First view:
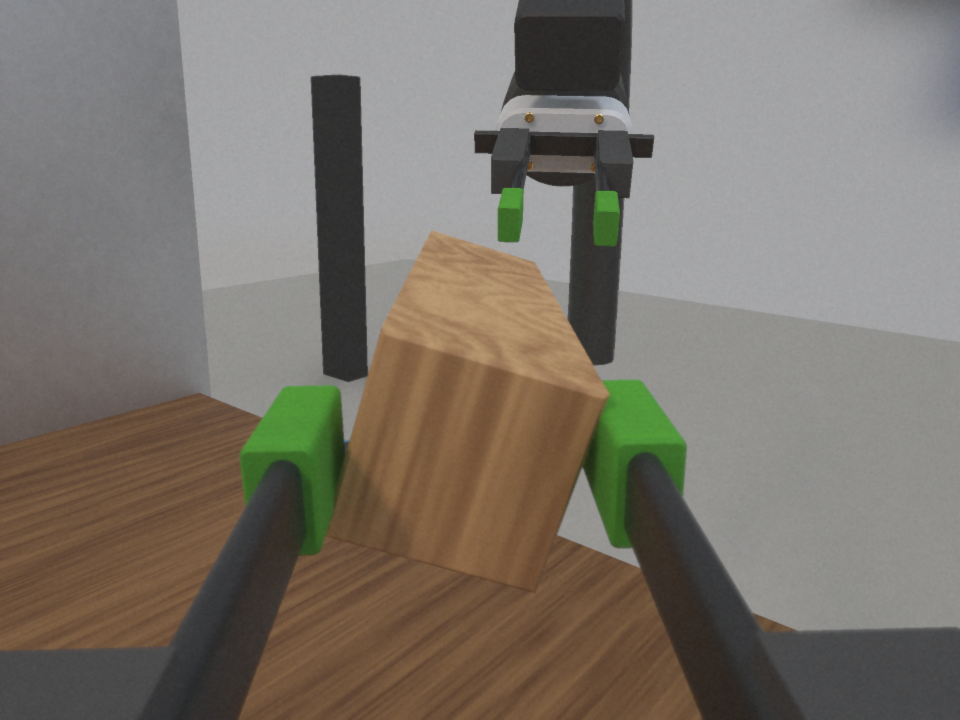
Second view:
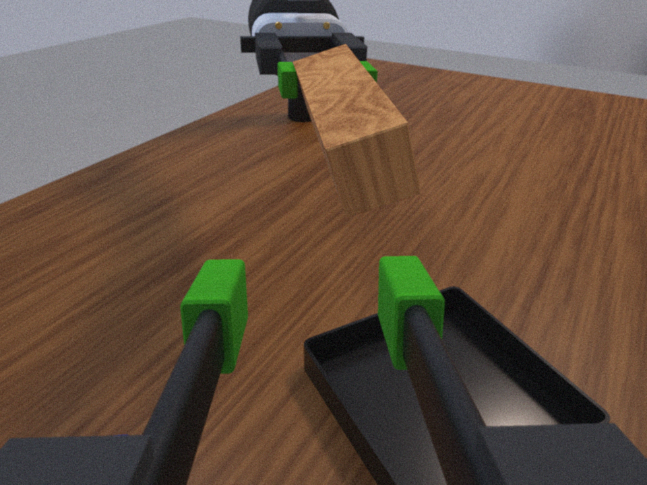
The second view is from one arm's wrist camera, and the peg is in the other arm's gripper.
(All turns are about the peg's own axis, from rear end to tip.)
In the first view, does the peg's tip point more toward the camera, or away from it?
away

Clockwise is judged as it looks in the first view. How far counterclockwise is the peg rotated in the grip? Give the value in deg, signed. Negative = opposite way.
-18
